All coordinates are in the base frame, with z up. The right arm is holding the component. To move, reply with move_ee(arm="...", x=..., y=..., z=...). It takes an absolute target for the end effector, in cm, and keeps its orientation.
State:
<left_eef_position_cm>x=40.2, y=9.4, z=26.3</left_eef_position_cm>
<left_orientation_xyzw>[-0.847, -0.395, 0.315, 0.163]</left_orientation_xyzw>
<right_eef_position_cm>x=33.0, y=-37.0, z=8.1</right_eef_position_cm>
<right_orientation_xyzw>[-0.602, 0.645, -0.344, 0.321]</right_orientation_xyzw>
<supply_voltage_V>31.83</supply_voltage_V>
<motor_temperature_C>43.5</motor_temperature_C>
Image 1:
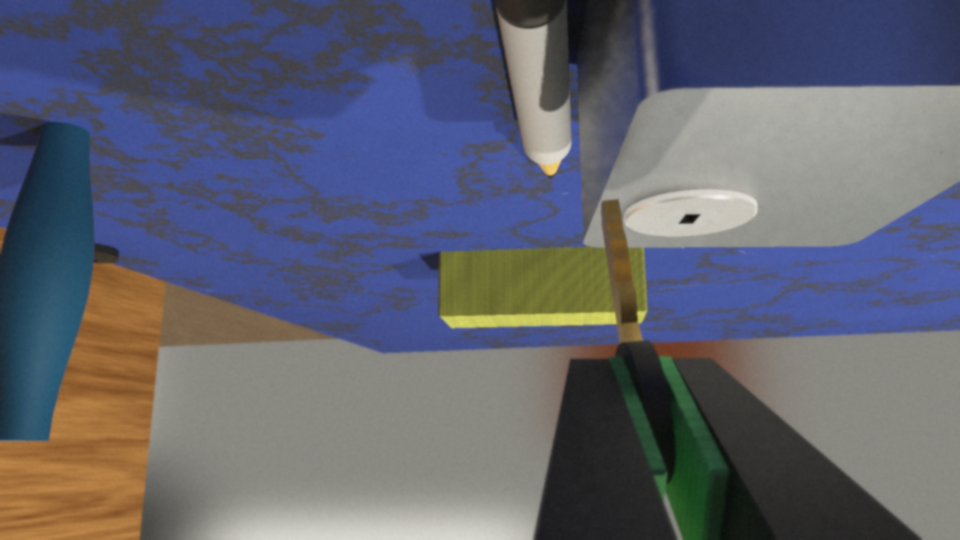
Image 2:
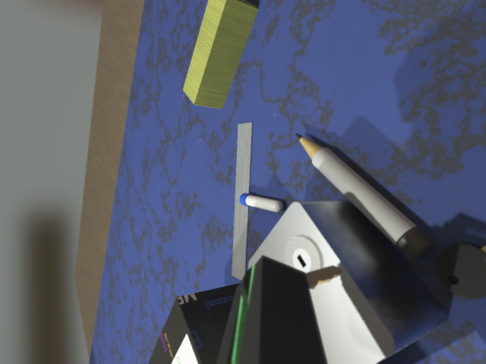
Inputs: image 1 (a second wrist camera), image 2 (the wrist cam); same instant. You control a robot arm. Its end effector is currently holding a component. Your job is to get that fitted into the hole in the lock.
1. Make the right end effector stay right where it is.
move_ee(arm="right", x=33.0, y=-37.0, z=8.1)
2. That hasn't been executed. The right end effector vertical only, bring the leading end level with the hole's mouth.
move_ee(arm="right", x=33.0, y=-37.0, z=7.9)
